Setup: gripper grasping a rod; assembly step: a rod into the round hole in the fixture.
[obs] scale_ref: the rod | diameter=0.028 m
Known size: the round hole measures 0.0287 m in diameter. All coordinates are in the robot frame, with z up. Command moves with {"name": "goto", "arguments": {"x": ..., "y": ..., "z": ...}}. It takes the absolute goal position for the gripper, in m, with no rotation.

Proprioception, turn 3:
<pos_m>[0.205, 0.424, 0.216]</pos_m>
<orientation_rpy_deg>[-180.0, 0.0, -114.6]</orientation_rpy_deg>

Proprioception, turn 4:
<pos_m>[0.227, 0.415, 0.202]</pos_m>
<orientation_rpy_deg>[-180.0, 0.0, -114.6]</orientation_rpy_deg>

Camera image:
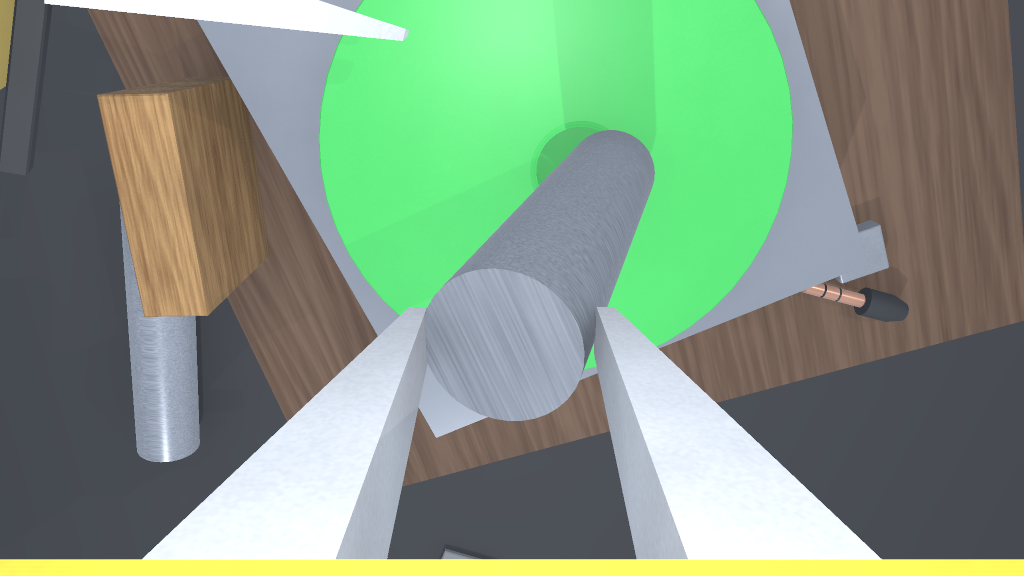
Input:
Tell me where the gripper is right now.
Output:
[0.227, 0.415, 0.202]

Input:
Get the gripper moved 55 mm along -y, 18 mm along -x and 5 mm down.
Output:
{"name": "goto", "arguments": {"x": 0.209, "y": 0.360, "z": 0.197}}
